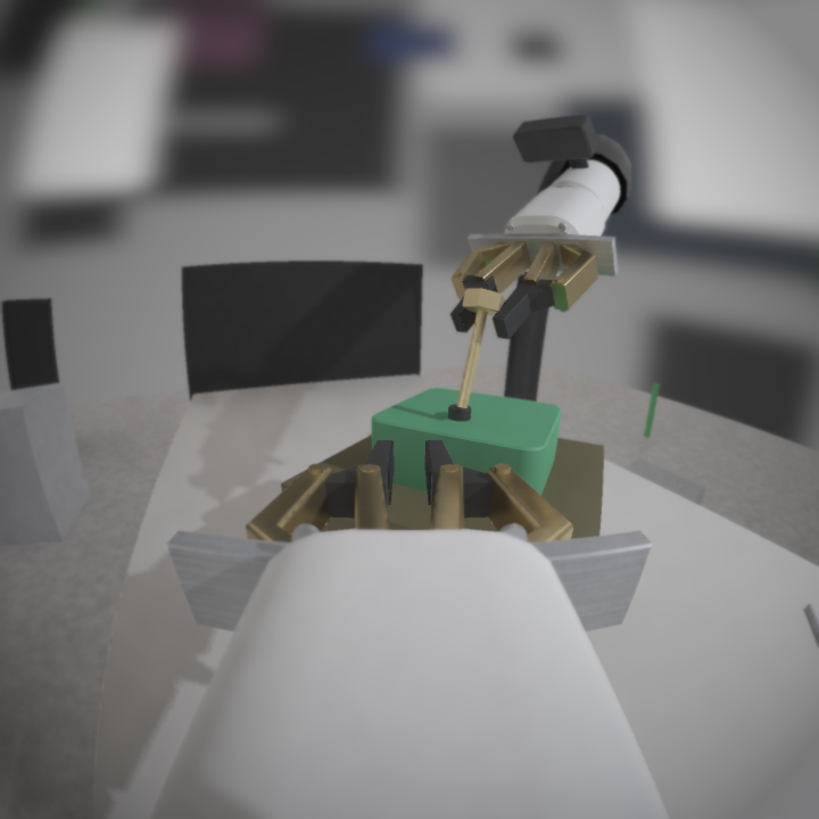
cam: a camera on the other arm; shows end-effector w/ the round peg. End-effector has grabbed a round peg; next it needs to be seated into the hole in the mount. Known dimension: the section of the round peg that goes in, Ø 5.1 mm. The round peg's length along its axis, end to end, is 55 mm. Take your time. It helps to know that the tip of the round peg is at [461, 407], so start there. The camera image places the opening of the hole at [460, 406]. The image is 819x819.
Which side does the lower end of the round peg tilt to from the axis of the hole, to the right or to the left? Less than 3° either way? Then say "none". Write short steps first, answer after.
Lower end at [461, 407]
50 mm back along its center line: [484, 303]
If it were straight, that would be at [466, 299]
The difference has a component of 17.9 px to the right
At about 2.18 px/mm, that's 17.9 / 2.18 = 8.2 mm
Its rear end leans asin(8.2 / 50) = 9° that way, so its lower end points to the left
Answer: left
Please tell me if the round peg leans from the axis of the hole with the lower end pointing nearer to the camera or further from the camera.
nearer
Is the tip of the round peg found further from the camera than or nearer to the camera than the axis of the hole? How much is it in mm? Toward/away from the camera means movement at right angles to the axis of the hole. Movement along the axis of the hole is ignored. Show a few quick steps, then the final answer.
Lower end at [461, 407], hole at [460, 406]
Gap along the axis ≈ 2.0 mm
Pushed straight in, it lands at [461, 411]
Its miss has a component of 4.4 px nearer to the camera
Scale that way ≈ 0.58 px/mm
Offset = 4.4 / 0.58 = 7.6 mm
Answer: 7.6 mm nearer
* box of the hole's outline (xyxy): [453, 405, 466, 408]
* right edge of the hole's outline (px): [466, 407]
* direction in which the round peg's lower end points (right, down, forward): [-0.21, 0.97, 0.12]
